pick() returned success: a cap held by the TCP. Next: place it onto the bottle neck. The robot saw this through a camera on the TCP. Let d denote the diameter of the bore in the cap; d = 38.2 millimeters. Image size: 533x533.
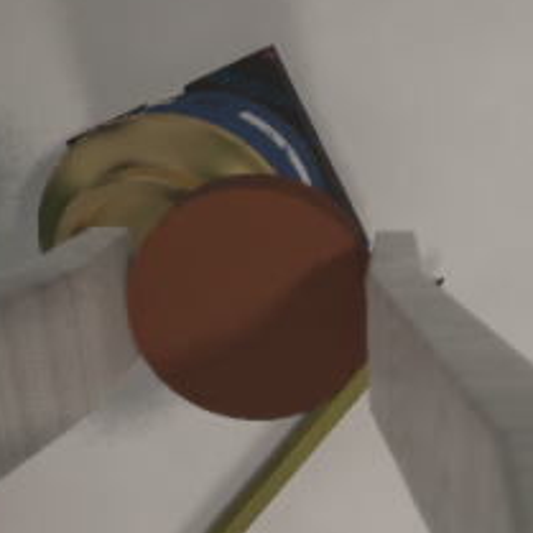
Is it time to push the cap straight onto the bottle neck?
Not yet. Swing the cap's tail end 4 degrees left, pivoting on its leading end. Move the cap 24.3 mm left. Then guide it straight on.
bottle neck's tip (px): (146,270)
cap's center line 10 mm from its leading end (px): (256,303)
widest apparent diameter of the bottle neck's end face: 191 px
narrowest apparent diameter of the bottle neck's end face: 167 px
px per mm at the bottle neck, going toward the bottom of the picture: 5.0
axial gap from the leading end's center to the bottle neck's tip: 10.4 mm
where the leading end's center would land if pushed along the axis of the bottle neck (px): (271,269)
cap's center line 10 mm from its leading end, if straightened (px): (252,303)
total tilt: 4 degrees
